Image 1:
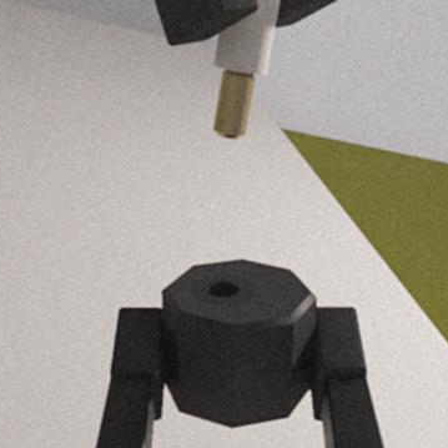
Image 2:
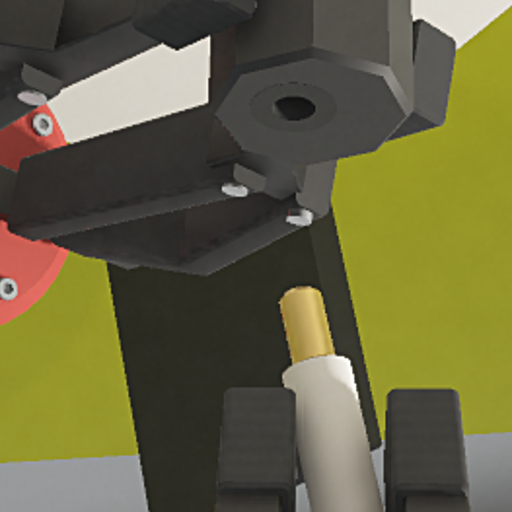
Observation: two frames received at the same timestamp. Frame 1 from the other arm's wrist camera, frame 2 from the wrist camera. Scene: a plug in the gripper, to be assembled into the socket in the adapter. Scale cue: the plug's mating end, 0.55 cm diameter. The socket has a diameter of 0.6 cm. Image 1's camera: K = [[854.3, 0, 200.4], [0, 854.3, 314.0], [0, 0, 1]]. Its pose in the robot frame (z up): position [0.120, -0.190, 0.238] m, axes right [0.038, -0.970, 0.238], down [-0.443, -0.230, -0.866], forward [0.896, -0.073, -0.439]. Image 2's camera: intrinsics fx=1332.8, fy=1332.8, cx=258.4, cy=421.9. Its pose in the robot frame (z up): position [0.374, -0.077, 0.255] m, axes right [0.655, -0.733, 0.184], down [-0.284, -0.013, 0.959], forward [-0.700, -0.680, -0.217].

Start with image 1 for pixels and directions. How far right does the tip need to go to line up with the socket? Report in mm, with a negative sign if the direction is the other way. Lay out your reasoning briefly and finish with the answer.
Tip at [228, 136], socket at [223, 289]
Gap along the axis ≈ 28.2 mm
Pushed straight in, it lands at [225, 286]
Its miss has a component of 2.5 px right
Scale that way ≈ 5.47 px/mm
Offset = 2.5 / 5.47 = 0.5 mm
=> -0.5
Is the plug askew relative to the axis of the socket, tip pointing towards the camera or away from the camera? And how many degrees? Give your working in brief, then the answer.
Tip at [228, 136]
10 mm back along its center line: [238, 76]
If it were straight, that would be at [229, 76]
The difference has a component of 2.0 px away from the camera
At about 1.46 px/mm, that's 2.0 / 1.46 = 1.4 mm
Its back end leans asin(1.4 / 10) = 8° that way, so its tip points towards the camera
=> 8° towards
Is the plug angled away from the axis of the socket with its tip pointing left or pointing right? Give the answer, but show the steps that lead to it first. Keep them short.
Tip at [228, 136]
10 mm back along its center line: [238, 76]
If it were straight, that would be at [229, 76]
The difference has a component of 9.7 px right
At about 6.15 px/mm, that's 9.7 / 6.15 = 1.6 mm
Its back end leans asin(1.6 / 10) = 9° that way, so its tip points left
=> Left
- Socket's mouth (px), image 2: [293, 108]
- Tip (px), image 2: [299, 293]
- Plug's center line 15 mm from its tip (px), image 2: [322, 399]
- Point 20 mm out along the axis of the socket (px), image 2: [291, 238]
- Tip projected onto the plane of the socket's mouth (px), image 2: [301, 106]
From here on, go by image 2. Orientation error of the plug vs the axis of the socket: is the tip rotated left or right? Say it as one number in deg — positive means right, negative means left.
-12
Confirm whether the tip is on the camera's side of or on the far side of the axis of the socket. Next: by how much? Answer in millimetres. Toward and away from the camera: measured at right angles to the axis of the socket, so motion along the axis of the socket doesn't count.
0.6 mm to the camera's side
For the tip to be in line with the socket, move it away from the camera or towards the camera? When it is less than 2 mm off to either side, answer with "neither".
neither
